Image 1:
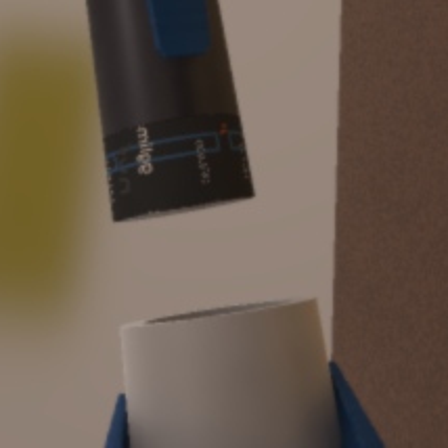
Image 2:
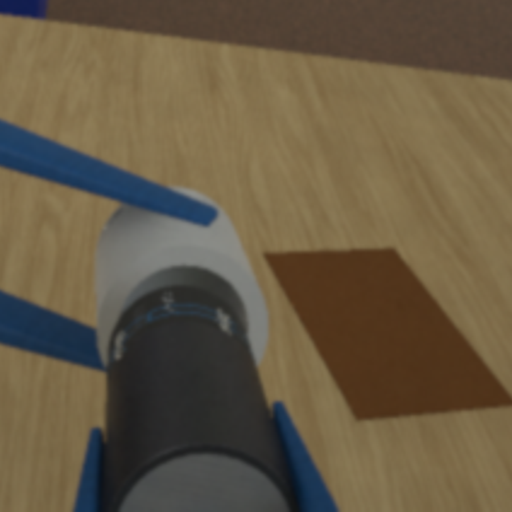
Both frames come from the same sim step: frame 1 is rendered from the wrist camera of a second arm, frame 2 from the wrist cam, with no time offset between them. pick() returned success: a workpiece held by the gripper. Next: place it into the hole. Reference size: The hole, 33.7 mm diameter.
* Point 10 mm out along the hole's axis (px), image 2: (187, 350)
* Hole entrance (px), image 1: (218, 311)
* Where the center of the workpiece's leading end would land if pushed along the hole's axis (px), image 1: (197, 315)
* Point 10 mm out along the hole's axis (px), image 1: (212, 263)
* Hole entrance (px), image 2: (183, 329)
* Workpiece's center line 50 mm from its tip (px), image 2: (198, 500)
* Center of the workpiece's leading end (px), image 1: (184, 210)
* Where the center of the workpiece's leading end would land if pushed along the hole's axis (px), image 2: (169, 309)
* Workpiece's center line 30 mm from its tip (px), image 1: (164, 81)
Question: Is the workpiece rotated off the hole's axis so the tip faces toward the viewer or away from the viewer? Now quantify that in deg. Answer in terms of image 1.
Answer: Away, 3°
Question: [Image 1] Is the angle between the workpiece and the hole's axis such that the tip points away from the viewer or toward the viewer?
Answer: Away
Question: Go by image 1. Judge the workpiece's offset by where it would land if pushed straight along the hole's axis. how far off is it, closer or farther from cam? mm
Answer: closer, 4.3 mm
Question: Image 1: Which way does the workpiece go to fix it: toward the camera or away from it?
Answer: Away from the camera, 4.3 mm.
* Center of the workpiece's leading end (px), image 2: (178, 355)
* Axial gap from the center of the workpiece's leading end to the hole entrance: 21.8 mm
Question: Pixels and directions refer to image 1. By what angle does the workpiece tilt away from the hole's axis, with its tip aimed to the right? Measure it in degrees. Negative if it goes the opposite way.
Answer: +2
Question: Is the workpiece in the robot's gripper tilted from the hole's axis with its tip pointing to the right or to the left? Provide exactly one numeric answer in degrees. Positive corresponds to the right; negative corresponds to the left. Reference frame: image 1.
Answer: +2
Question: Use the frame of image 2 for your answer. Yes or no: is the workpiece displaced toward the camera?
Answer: Yes
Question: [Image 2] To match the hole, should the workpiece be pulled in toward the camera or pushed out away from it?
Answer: Pushed out
